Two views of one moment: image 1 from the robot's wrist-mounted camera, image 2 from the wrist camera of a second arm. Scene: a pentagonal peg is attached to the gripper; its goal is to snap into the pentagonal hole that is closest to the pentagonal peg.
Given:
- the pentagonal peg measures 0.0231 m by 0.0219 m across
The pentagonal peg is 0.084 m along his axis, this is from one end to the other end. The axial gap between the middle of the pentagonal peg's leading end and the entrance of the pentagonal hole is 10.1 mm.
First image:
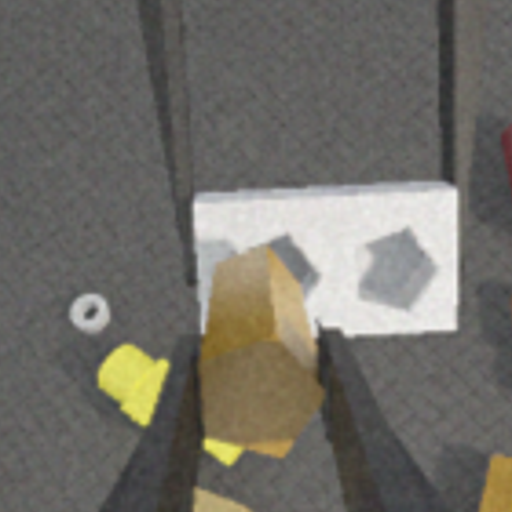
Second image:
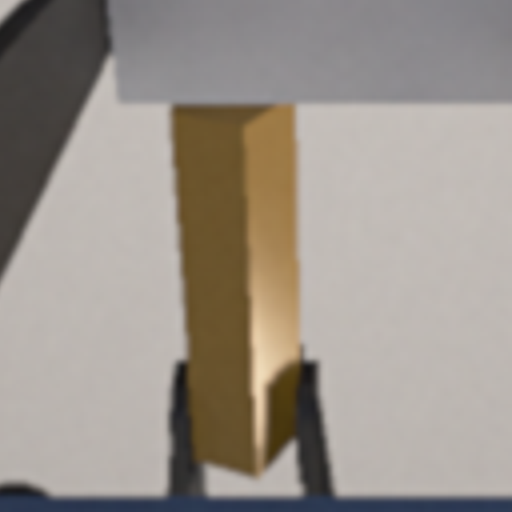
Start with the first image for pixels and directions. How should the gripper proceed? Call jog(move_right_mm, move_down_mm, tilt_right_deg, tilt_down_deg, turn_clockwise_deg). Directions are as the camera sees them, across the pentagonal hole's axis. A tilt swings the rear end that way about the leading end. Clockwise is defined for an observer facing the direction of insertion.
jog(5.6, -0.2, 0, 0, 0)
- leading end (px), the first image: [254, 287]
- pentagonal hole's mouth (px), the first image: [274, 278]
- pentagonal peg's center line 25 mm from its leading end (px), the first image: [255, 312]
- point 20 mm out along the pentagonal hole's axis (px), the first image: [276, 296]
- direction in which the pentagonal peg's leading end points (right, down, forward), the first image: [-0.02, -0.31, 0.95]
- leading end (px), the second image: [229, 91]
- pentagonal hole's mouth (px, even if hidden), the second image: [258, 41]
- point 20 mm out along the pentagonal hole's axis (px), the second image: [262, 137]
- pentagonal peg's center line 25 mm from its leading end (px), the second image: [234, 205]
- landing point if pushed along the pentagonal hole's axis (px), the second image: [226, 41]
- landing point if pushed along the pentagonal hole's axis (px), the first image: [253, 279]
